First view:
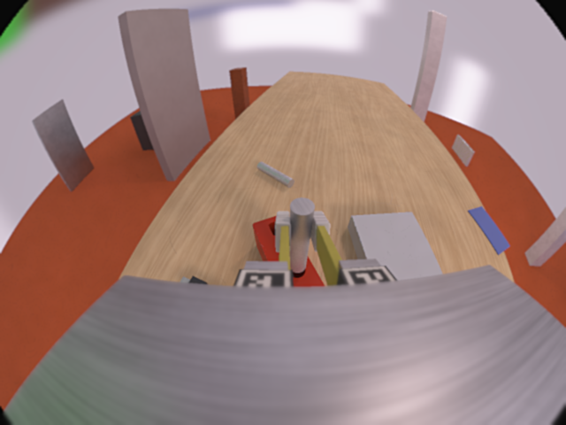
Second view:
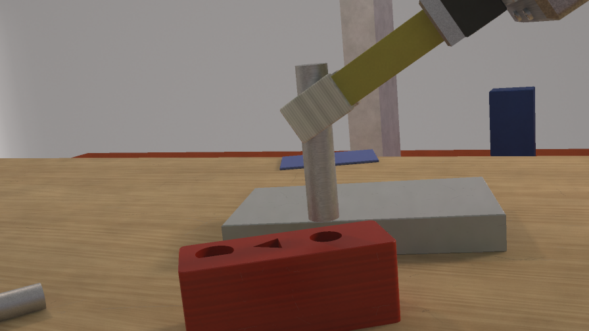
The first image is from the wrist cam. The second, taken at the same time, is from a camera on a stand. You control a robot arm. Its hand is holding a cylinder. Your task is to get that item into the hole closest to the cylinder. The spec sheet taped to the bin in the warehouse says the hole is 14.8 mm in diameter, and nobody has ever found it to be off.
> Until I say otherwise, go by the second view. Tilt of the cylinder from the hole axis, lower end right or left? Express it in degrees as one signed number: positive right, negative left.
0
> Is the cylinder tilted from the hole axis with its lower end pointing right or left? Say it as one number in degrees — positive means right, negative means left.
0
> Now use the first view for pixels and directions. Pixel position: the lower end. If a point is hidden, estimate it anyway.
(297, 265)
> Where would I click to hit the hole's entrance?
(296, 270)
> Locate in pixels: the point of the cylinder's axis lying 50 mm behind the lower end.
(300, 226)
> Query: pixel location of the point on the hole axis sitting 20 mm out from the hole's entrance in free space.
(298, 258)
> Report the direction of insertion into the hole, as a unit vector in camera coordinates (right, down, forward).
[0.02, 0.65, 0.76]
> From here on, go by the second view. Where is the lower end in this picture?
(323, 217)
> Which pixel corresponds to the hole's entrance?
(325, 236)
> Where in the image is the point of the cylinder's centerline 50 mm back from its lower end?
(314, 107)
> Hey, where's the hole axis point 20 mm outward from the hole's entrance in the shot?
(322, 194)
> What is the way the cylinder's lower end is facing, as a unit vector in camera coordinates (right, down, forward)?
[0.09, 0.98, 0.20]
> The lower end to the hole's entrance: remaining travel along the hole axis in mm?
9 mm
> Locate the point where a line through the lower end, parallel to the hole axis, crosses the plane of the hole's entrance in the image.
(325, 236)
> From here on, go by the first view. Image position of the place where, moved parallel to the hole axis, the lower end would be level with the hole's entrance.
(296, 270)
